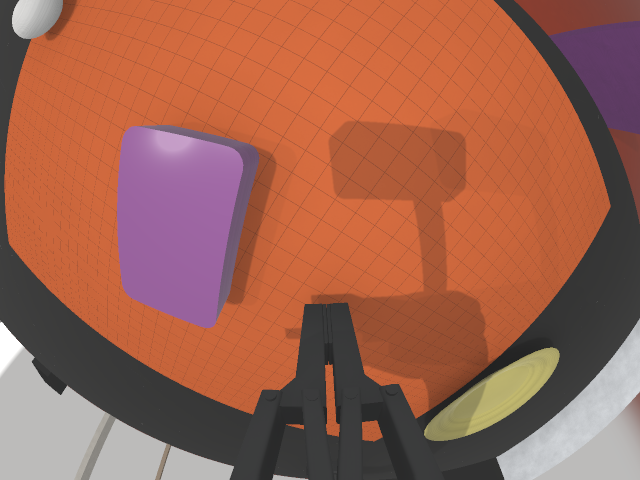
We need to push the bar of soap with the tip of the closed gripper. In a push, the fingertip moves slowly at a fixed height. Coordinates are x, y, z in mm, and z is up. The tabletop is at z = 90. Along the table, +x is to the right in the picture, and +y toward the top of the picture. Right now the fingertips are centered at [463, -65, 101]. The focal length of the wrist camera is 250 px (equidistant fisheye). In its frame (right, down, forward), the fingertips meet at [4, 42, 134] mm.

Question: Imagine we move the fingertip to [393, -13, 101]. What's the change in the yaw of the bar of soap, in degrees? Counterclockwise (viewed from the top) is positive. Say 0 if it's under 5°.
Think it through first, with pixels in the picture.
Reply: The push goes from [326, 315] to [187, 229].
In the picture, it goes mostly left.
The center of mass is at [178, 228].
The push's line passes through the center of mass.
Pushing left, through the center of mass, slides it with almost no turn.
Answer: 0

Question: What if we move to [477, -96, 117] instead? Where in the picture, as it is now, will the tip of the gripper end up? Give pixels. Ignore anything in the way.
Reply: [351, 370]

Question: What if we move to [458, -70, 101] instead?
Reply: [317, 321]
